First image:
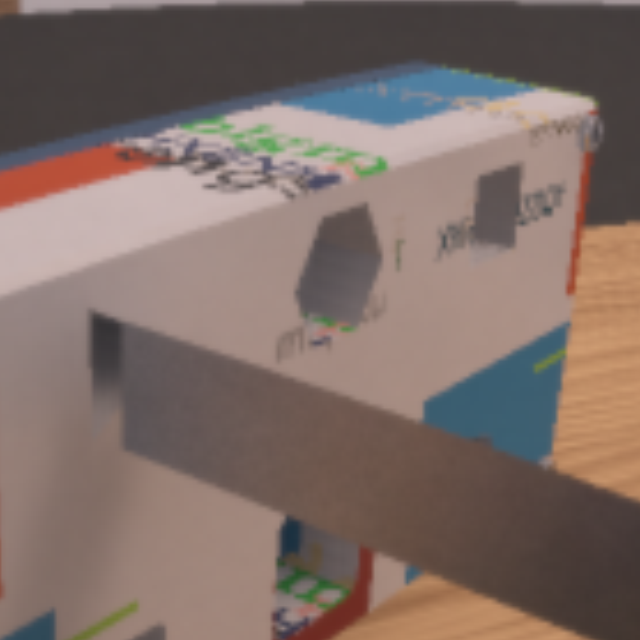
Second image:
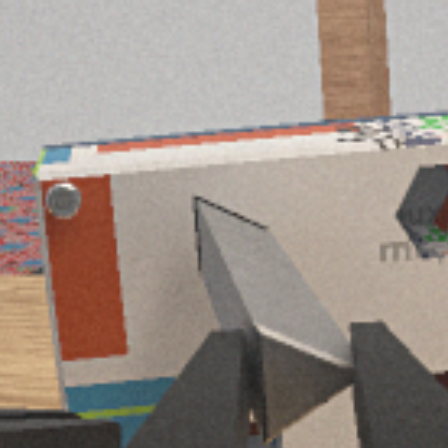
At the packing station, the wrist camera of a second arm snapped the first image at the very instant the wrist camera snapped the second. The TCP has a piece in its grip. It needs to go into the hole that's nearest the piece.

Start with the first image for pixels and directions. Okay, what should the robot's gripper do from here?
It's lined up and straight, so slide it straight in.
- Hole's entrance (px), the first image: (119, 365)
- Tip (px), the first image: (144, 372)
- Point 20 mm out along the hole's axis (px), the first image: (252, 412)
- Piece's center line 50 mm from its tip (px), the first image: (522, 511)
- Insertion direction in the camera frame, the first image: [-0.77, -0.34, 0.54]
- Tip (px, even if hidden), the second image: (223, 237)
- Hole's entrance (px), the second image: (220, 233)
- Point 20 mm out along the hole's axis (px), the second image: (232, 256)
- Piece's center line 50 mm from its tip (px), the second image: (260, 309)
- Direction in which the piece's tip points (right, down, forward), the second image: [-0.17, -0.18, 0.97]
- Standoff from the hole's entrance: 3.8 mm
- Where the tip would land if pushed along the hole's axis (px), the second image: (221, 233)
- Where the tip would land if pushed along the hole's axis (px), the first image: (120, 364)

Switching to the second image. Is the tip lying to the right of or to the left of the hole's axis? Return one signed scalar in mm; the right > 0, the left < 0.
0.2
